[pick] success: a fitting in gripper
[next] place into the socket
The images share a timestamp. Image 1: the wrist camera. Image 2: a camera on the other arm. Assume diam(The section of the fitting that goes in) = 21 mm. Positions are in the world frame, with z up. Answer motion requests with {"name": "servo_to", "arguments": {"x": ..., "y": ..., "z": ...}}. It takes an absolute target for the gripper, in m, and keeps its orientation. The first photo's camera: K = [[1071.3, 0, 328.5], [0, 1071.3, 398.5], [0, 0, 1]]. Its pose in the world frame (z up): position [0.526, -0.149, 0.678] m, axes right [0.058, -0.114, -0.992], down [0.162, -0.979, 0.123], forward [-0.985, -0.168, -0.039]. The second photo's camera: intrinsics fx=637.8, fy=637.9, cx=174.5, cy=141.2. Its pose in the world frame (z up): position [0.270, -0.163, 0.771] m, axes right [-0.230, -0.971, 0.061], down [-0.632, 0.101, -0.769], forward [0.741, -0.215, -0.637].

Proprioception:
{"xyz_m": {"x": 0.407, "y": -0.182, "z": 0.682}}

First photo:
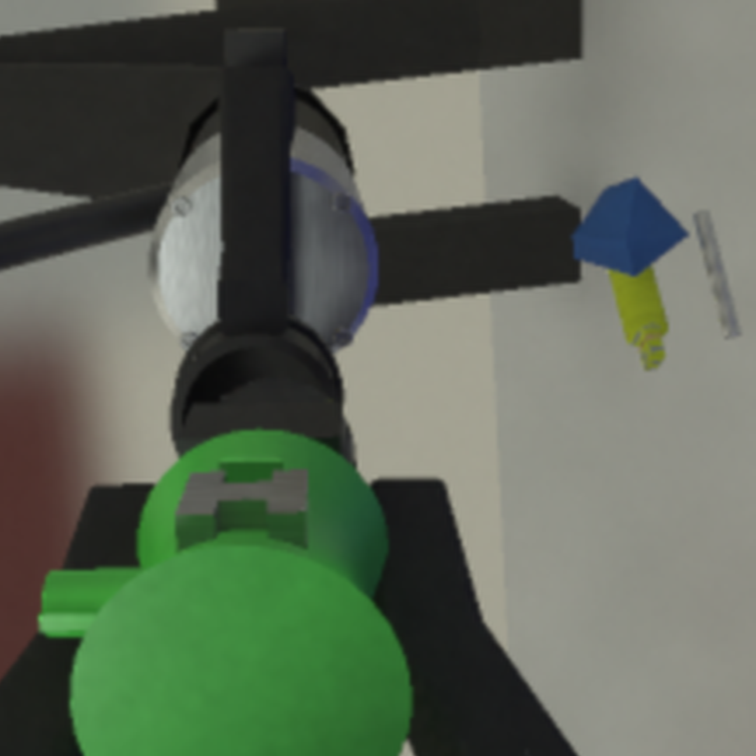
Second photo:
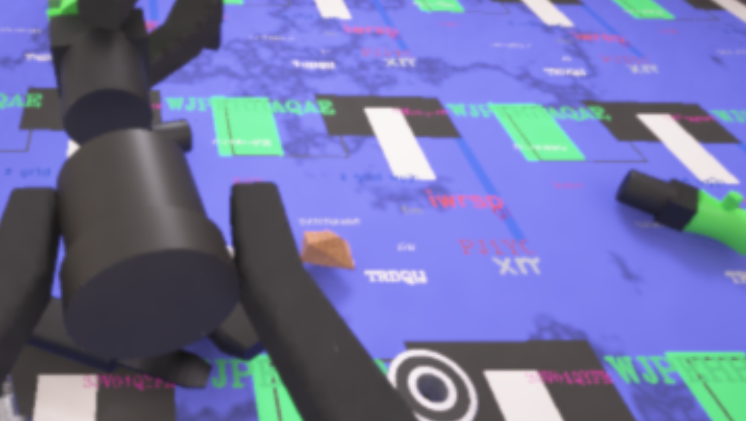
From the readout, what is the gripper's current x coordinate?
0.407
